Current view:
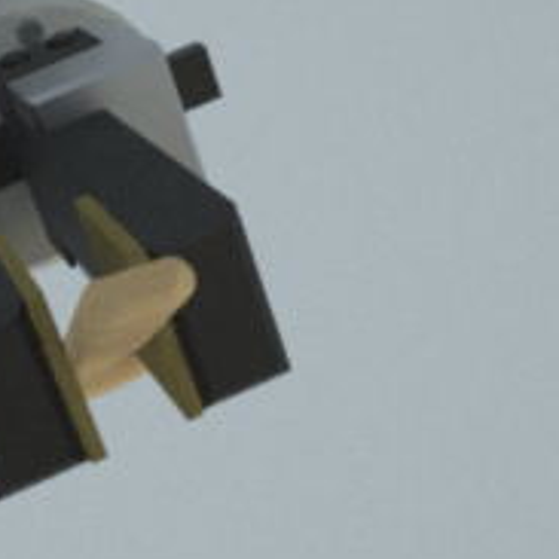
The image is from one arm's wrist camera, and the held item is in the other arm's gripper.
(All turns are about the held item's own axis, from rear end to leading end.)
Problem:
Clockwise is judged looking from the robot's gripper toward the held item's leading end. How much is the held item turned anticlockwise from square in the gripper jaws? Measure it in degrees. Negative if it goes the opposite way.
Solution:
5.3
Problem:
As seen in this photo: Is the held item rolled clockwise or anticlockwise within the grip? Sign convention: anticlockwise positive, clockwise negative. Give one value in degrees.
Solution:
-5.3
